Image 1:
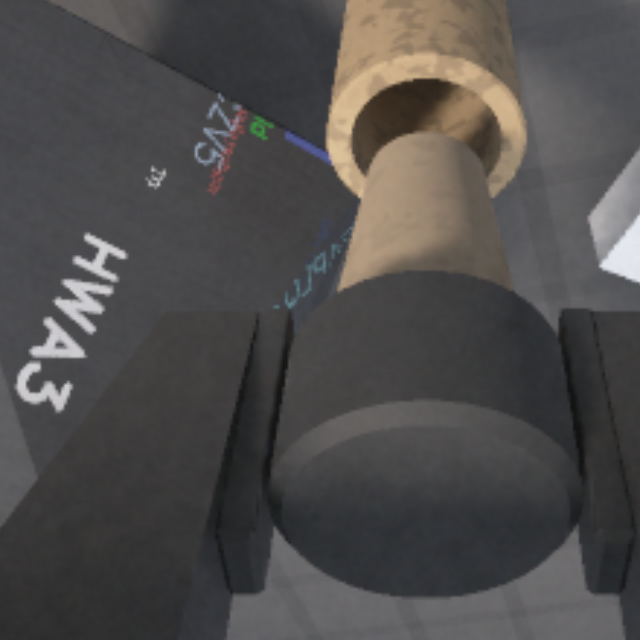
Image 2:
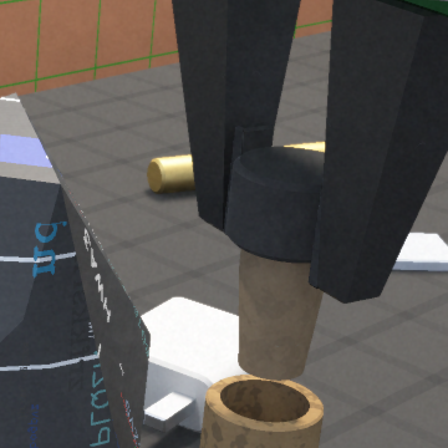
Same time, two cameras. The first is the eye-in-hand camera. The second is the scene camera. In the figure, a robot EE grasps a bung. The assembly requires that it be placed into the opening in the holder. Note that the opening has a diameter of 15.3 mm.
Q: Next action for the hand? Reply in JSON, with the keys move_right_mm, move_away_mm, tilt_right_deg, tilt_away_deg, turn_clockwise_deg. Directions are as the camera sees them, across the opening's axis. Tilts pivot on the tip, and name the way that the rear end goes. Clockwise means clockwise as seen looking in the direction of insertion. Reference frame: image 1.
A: {"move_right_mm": 0.0, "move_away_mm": 0.3, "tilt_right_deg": 0, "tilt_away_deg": 0, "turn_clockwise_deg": 0}
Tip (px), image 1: (426, 180)
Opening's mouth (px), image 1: (426, 143)
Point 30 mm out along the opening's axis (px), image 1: (426, 370)
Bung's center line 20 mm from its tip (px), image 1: (426, 335)
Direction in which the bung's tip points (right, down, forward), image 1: [0.00, -0.57, 0.82]
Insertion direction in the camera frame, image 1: [0.00, -0.57, 0.82]
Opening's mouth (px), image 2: (264, 400)
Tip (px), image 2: (270, 365)
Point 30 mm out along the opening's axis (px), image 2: (286, 238)
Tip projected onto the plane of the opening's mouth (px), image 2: (266, 400)
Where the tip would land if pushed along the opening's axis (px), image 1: (426, 140)
